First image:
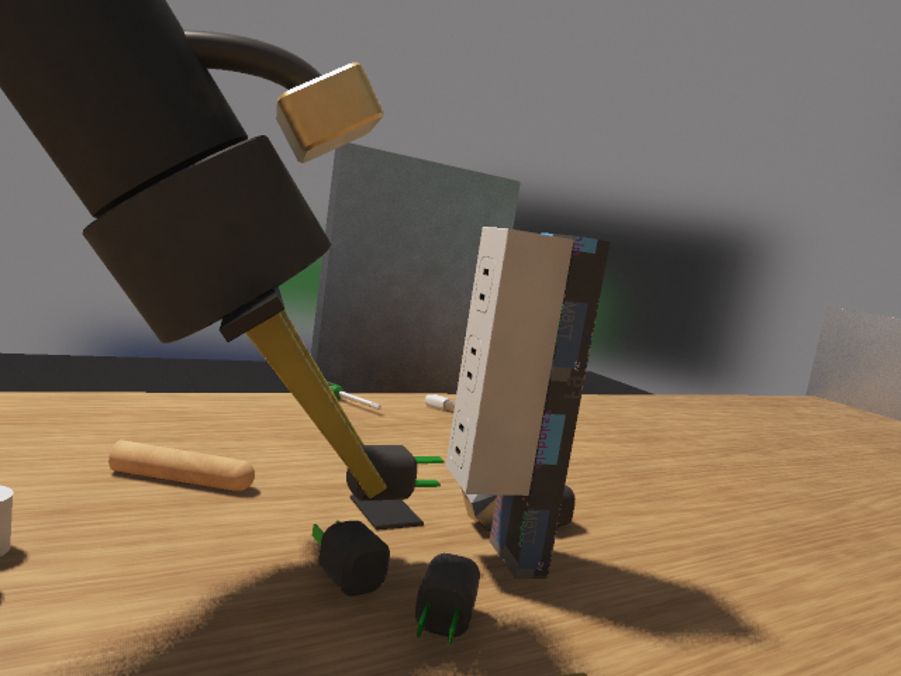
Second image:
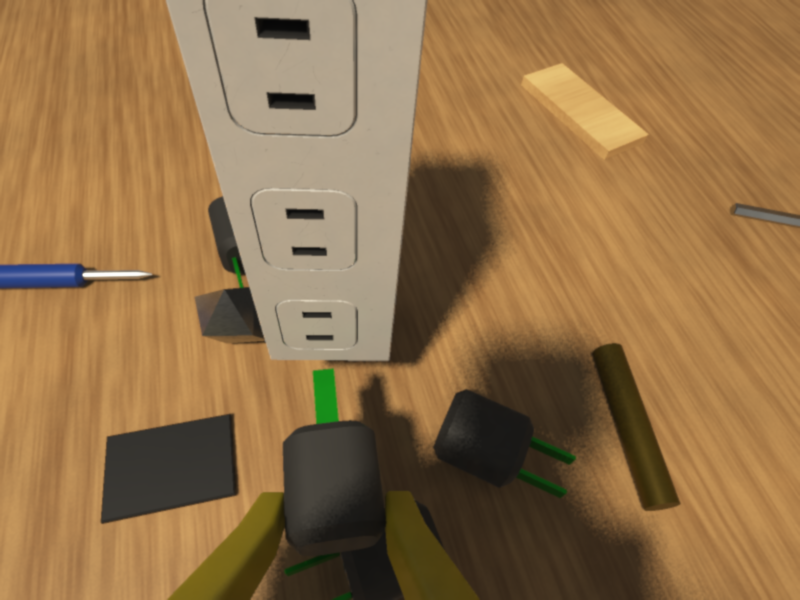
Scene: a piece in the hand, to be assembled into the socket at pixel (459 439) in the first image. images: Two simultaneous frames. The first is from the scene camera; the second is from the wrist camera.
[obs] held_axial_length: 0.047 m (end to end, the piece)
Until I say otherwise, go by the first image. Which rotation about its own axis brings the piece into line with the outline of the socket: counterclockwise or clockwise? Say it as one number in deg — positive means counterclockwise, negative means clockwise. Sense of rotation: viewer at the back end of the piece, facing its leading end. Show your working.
Across its leading end, its midline runs from (438, 484) to (442, 458)
Matched to the socket, that would run from (438, 484) to (442, 458)
So it's rolled about 0°
Answer: 0
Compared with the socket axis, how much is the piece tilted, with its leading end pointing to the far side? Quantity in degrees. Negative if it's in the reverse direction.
7
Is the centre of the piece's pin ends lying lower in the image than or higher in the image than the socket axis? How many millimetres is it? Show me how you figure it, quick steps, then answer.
Leading end at (440, 471), socket at (459, 439)
Gap along the axis ≈ 8.0 mm
Pushed straight in, it lands at (455, 472)
Its miss has a component of 33.1 px toward the bottom of the picture
Scale that way ≈ 1.94 px/mm
Offset = 33.1 / 1.94 = 17.1 mm
Answer: 17.1 mm lower
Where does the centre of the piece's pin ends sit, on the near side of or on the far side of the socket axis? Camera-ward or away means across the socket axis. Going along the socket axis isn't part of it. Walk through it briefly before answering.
The first image: leading end at (440, 471), socket at (459, 439)
The second image: leading end at (324, 379), socket at (318, 326)
Let g be the gap along the axis, d the offset away from the first image's camera, and s the offset downward in the first image
s ≈ 17.1 mm
In the first image it looks 9.0 mm out along the axis: 0.95 g + 0.32 d - 0.01 s = 9.0
In the second image it looks 2.9 mm across the axis (right is positive): -0.91 d + 0.42 s = 2.9
Solving: g = 8.1 mm, d = 4.7 mm
Answer: Far side
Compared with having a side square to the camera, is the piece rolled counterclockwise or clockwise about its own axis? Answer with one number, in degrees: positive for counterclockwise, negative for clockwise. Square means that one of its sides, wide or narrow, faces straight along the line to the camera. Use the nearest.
-22
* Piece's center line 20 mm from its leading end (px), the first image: (404, 472)
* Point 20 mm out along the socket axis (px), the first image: (422, 437)
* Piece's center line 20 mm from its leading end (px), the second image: (329, 443)
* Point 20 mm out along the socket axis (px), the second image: (314, 391)
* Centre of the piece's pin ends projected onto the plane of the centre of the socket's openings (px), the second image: (325, 355)
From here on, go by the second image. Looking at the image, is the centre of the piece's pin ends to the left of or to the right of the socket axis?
Right
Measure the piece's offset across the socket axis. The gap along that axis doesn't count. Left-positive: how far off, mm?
-2.7 mm
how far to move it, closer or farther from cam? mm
closer, 17.5 mm
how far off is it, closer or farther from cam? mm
farther, 17.5 mm
